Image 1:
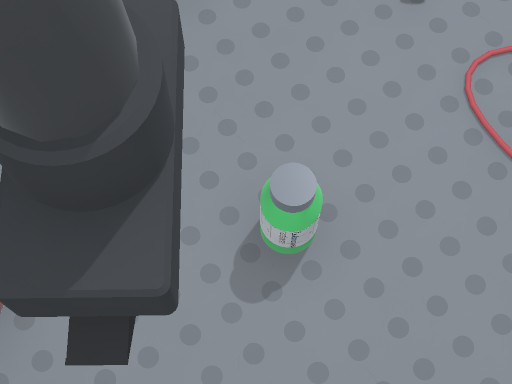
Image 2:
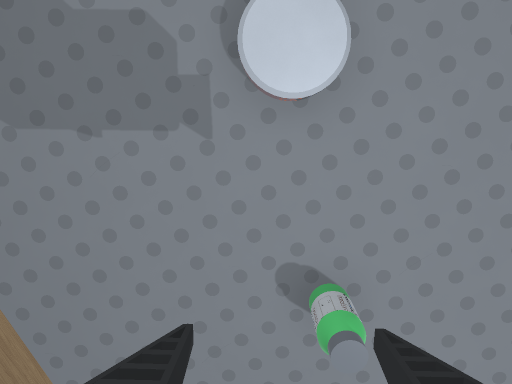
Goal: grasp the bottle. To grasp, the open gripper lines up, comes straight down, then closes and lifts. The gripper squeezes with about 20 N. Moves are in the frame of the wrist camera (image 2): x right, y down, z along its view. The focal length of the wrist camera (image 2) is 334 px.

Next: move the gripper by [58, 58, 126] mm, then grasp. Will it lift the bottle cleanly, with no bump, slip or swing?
Yes

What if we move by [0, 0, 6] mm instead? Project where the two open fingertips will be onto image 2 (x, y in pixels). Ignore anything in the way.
[195, 328] and [369, 332]

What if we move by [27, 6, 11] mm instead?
[257, 336] and [425, 340]

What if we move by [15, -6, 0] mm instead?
[229, 319] and [411, 323]

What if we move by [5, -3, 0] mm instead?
[205, 326] and [386, 331]
